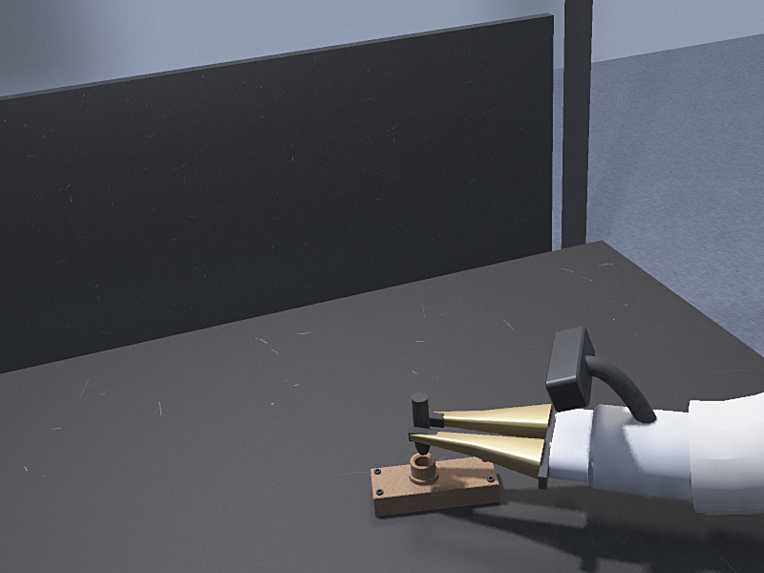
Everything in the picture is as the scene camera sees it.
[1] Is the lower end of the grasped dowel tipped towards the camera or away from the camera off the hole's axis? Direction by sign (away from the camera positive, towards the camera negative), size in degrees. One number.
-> 0.4
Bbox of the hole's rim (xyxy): [414, 454, 430, 465]
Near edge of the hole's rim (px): (423, 465)
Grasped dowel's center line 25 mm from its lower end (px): (421, 426)
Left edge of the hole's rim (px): (414, 460)
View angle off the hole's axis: 50.4 degrees
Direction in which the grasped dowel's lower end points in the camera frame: [0.08, 0.88, 0.47]
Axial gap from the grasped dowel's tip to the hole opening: 8.2 mm
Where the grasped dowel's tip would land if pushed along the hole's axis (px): (424, 460)
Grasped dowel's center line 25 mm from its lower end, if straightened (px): (421, 426)
